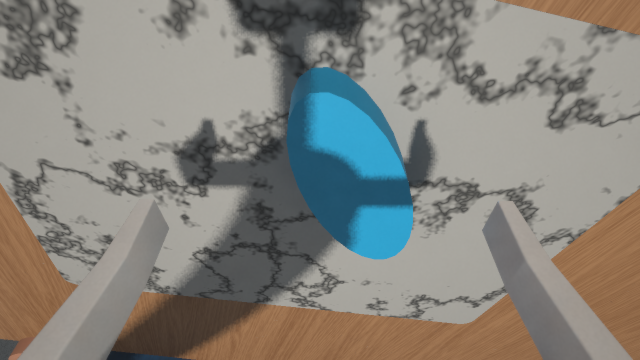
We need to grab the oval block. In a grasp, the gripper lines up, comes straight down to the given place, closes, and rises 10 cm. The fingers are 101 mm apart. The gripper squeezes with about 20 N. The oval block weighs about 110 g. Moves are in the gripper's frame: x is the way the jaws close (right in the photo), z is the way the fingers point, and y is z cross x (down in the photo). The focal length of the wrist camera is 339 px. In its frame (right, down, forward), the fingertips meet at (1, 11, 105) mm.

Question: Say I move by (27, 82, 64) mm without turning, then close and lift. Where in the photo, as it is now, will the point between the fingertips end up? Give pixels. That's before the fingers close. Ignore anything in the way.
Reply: (368, 219)

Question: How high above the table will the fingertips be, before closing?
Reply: 14 mm

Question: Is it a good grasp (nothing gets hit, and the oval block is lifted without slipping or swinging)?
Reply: Yes
